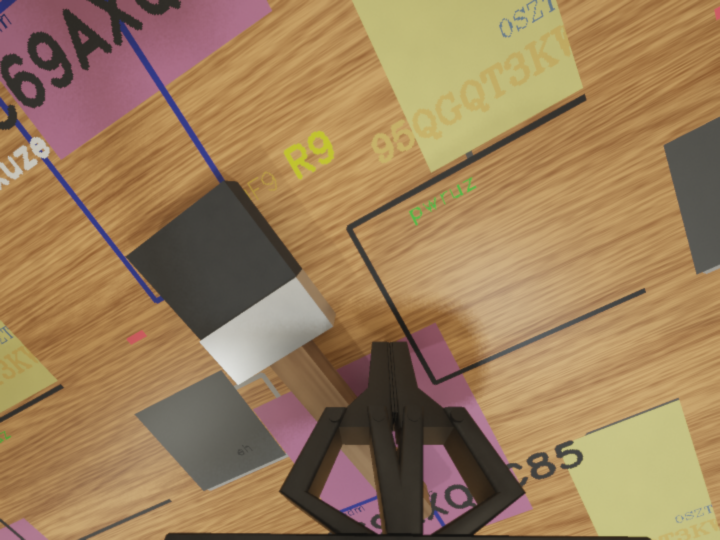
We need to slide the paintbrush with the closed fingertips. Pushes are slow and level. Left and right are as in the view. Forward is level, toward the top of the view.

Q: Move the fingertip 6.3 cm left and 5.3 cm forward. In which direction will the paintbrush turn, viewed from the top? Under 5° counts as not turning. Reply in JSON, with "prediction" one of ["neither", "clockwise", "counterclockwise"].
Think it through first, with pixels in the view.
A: The push goes from [388, 353] to [237, 235].
In the view, it goes mostly left.
The center of mass is at [289, 350].
The push's line passes above the center of mass.
Pushing left, above the center of mass, turns it counterclockwise.
Answer: {"prediction": "counterclockwise"}

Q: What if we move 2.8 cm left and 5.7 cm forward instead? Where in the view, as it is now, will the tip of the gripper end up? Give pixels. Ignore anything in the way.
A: [323, 226]
